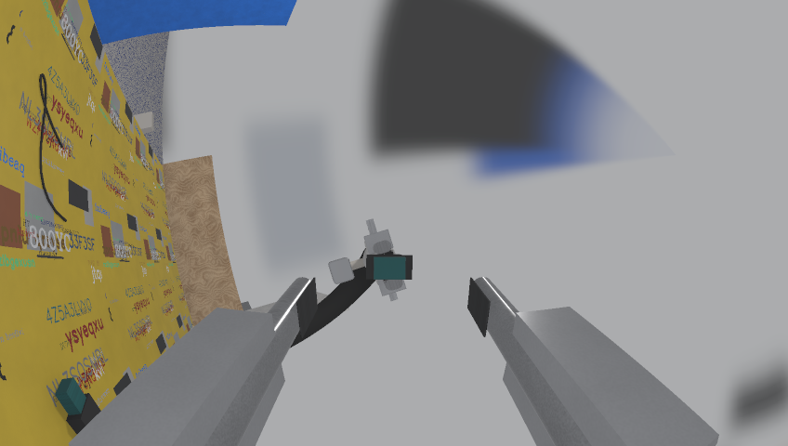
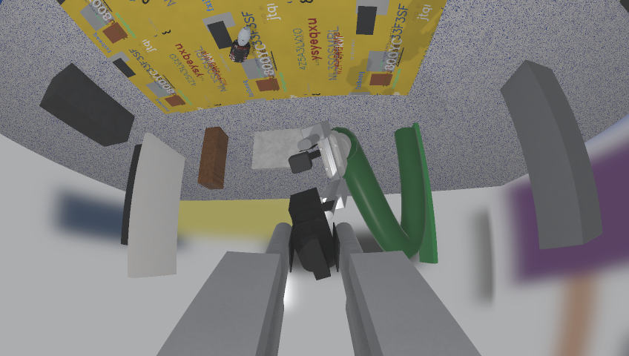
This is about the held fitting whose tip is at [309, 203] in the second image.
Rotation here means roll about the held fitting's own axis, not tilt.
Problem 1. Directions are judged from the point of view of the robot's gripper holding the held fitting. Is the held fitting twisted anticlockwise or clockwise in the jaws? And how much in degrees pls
17.8° anticlockwise
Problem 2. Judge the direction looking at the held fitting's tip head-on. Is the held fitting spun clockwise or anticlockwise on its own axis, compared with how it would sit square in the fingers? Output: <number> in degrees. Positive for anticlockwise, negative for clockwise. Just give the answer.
-17.8
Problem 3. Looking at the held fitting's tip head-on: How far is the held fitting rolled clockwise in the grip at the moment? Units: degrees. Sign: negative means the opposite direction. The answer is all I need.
17.8
